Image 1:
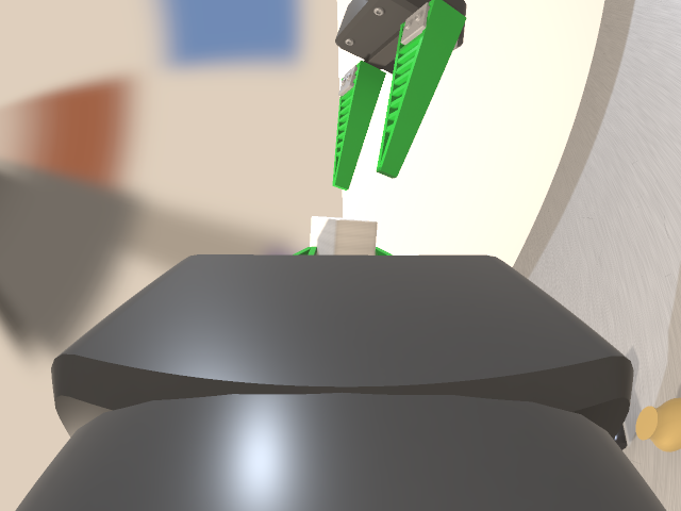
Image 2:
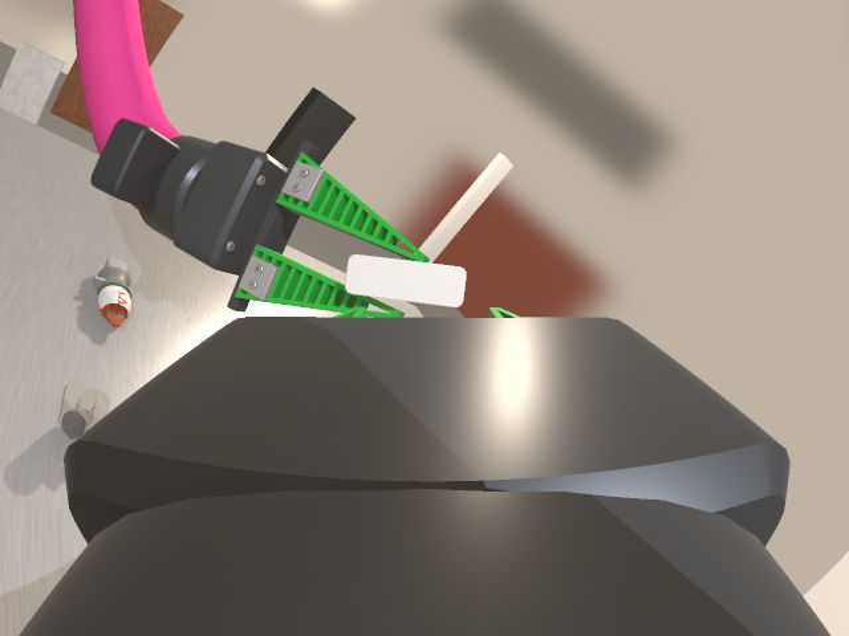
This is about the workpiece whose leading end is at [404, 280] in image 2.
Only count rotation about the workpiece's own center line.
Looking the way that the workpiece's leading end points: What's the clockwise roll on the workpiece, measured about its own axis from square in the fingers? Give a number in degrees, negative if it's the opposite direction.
17
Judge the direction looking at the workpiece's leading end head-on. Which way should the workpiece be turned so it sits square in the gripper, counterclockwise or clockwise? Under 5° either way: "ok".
Clockwise
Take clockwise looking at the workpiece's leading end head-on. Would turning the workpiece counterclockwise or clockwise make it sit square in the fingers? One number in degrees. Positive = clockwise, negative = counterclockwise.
17
